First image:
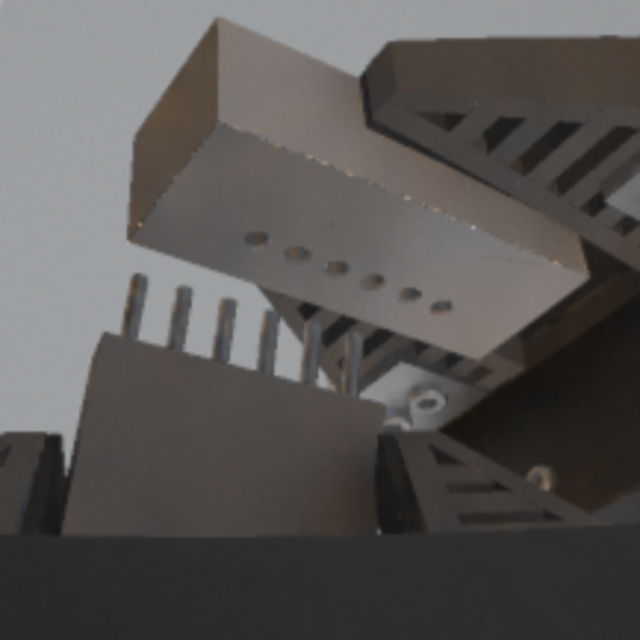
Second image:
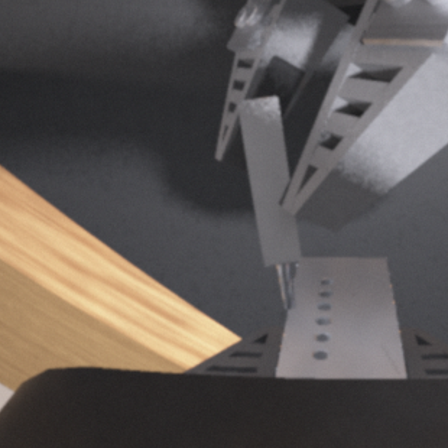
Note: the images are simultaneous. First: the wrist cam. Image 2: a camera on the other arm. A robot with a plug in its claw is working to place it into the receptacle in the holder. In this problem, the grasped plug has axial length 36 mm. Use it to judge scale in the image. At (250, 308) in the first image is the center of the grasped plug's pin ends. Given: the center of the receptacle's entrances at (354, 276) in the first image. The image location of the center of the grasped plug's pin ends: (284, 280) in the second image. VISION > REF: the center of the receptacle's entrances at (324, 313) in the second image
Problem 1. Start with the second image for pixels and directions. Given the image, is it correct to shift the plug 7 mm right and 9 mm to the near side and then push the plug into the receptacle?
Not yet. Swing the plug's back end 6° right and 5° to the near side, pivoting on its leading end. Twist it 12° clockwise, as seen from its back end. Then make that move, and push it straight in.

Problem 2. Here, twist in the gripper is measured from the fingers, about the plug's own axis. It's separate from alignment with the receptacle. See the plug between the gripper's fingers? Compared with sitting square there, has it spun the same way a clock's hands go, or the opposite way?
It has spun the same way as a clock's hands, by 17°.
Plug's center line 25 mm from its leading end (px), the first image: (221, 519)
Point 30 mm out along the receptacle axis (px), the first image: (377, 527)
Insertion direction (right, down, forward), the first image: [0.01, -0.83, 0.56]
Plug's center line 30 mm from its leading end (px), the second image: (260, 129)
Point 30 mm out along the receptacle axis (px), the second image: (322, 151)
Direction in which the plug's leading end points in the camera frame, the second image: [0.12, 0.92, 0.37]
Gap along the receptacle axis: 2 mm
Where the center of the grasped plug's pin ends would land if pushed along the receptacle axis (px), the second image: (284, 290)
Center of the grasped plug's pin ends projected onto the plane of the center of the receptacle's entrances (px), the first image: (249, 292)
